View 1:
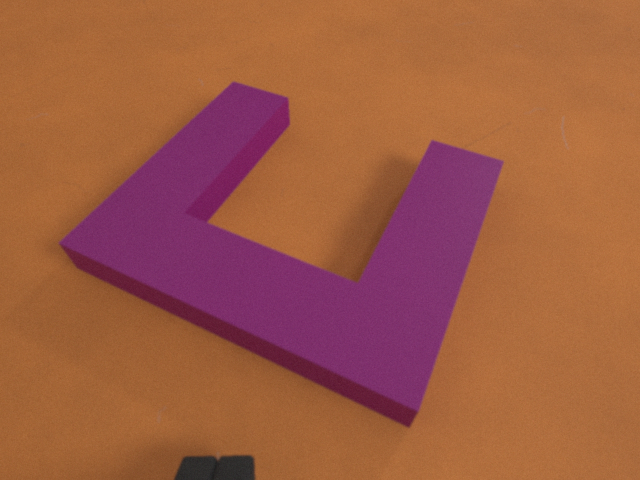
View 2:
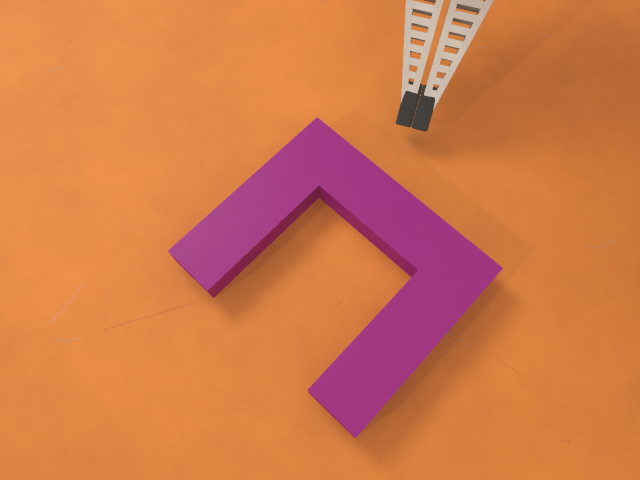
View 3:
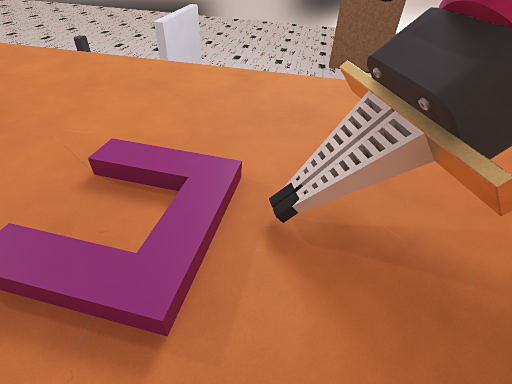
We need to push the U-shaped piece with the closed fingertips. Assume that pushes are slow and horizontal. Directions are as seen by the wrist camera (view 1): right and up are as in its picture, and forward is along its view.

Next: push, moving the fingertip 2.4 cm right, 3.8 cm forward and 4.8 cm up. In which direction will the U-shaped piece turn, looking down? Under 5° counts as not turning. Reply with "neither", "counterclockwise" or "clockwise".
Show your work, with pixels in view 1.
The push goes from (219, 470) to (329, 239).
In view 1, it goes mostly up.
The center of mass is at (288, 229). Projected to the push's height, it's at (287, 225).
The push's line passes right of the center of mass.
Pushing up, right of the center of mass, turns it counterclockwise.
Answer: counterclockwise
